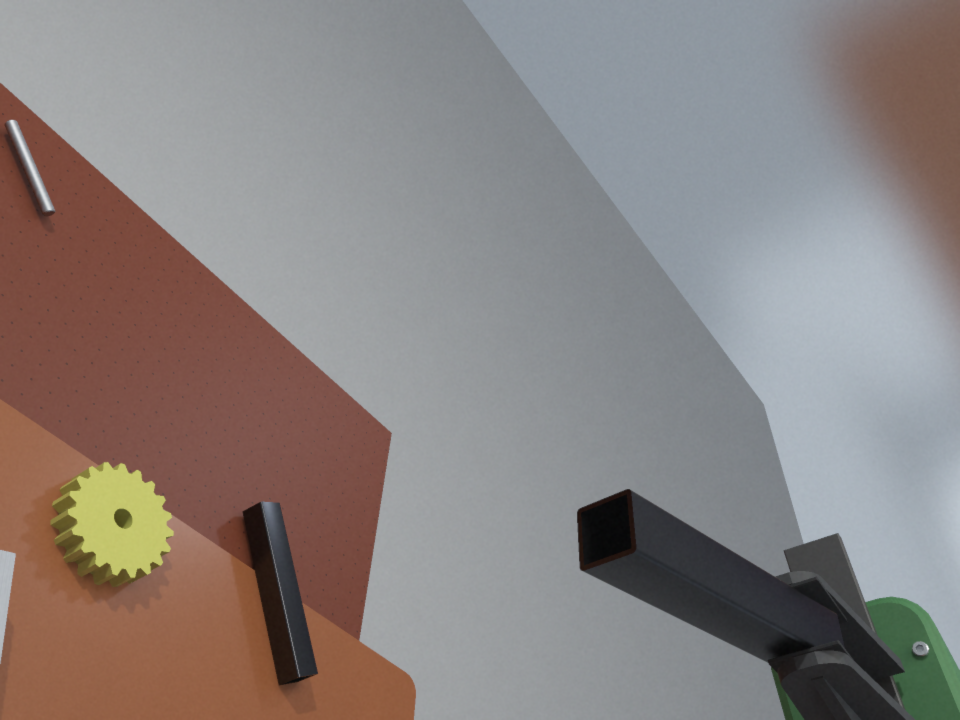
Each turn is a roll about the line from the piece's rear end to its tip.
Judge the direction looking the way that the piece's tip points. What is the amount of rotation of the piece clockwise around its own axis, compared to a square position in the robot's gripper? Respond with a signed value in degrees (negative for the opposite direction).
-7
